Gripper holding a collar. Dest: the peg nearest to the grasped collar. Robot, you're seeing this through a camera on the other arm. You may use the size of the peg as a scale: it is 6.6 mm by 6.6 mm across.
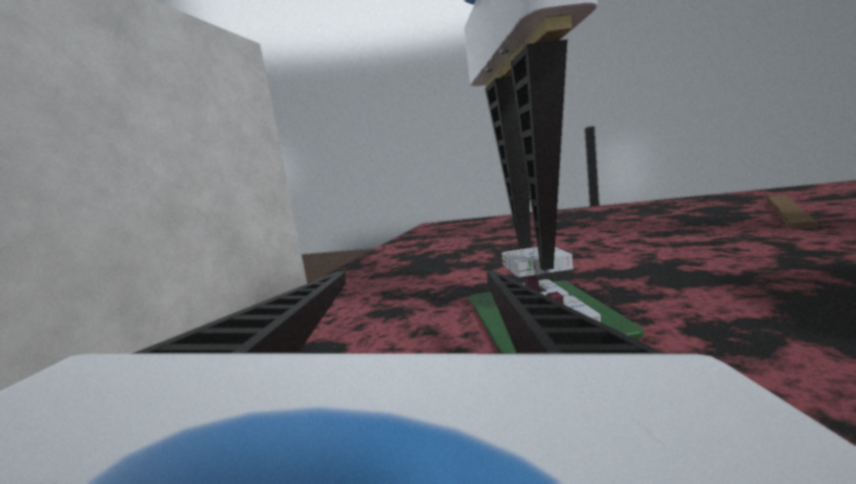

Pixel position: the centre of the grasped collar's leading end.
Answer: (536, 266)
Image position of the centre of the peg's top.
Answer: (531, 276)
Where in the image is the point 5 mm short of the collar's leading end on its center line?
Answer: (535, 258)
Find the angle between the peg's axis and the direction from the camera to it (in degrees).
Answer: 73.8 degrees
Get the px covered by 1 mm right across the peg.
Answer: 1.7
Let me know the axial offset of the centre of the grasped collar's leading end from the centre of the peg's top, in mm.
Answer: 5.6 mm
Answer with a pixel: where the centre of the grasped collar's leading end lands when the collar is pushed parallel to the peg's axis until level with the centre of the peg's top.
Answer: (536, 275)
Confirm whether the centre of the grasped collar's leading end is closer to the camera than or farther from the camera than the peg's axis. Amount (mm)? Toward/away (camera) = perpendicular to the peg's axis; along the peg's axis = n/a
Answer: Closer, 0.3 mm
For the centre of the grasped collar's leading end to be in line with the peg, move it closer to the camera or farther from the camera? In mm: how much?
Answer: Farther, 0.3 mm
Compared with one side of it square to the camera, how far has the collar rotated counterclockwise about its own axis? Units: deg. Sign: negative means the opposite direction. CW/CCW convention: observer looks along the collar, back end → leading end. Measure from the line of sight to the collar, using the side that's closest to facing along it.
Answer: 18.2
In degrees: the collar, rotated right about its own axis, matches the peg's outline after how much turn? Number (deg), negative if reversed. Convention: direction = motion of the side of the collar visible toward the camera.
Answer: 0.0
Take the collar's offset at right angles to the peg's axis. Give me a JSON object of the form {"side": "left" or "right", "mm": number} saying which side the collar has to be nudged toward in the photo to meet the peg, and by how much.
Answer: {"side": "left", "mm": 3.4}
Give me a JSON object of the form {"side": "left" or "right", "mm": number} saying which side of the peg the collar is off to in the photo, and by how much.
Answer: {"side": "right", "mm": 3.4}
